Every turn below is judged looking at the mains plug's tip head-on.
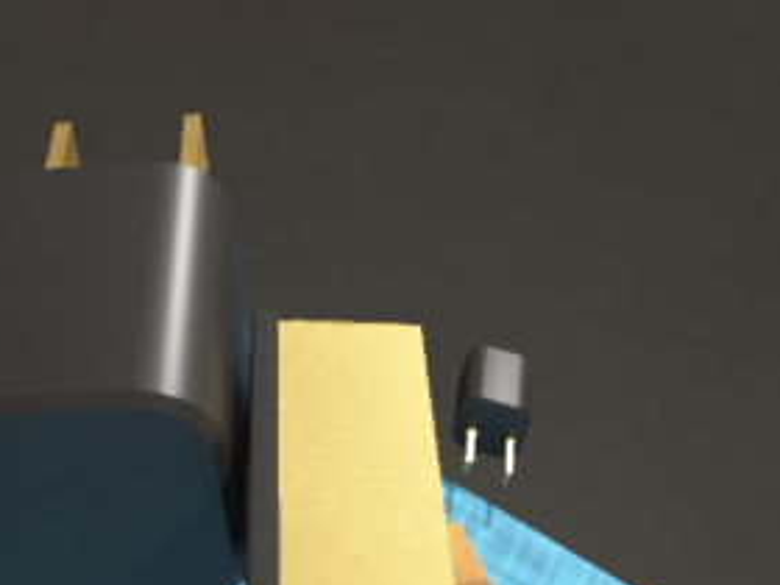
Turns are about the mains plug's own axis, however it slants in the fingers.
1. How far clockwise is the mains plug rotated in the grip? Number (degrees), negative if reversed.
7.2
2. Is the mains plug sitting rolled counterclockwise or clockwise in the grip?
Clockwise
